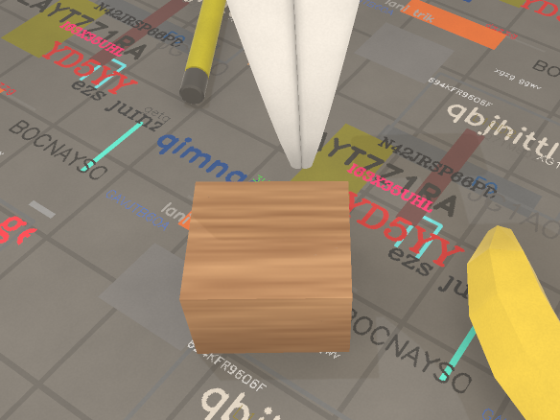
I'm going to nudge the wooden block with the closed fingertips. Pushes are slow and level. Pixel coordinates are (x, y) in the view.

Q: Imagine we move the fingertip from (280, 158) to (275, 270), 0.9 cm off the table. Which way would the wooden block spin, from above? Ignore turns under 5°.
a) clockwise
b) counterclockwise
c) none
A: c

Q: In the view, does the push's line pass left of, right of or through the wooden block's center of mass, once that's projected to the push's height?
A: Through it

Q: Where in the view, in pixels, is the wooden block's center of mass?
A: (273, 267)
